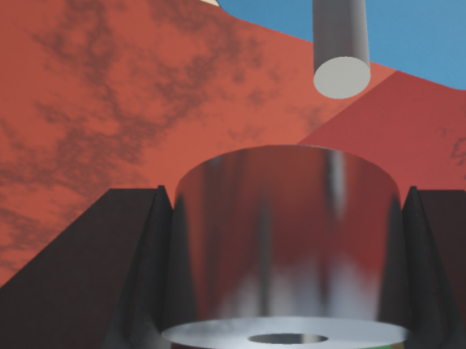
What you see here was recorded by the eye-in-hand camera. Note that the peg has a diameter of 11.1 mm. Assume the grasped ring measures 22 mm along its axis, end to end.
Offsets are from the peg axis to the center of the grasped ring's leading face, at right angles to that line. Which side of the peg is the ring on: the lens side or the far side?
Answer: the lens side

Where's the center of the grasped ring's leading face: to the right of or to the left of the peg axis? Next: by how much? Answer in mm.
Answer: 10.3 mm left

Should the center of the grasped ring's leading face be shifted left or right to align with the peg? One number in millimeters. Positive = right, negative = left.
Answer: +10.3

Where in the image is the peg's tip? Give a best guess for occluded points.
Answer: (341, 79)

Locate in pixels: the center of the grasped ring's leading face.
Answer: (287, 207)

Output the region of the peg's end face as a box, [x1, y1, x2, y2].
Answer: [313, 56, 370, 98]

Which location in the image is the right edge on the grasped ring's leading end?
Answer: (398, 203)

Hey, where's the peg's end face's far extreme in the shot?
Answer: (340, 98)

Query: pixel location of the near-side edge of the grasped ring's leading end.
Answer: (275, 143)

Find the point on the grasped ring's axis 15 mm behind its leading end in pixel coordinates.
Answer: (287, 296)

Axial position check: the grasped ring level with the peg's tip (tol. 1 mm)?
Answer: No

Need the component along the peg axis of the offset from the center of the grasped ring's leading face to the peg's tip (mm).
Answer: 29.9

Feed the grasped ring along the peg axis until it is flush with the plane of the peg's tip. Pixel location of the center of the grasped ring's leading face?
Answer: (287, 62)

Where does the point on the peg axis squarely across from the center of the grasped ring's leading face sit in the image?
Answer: (348, 218)
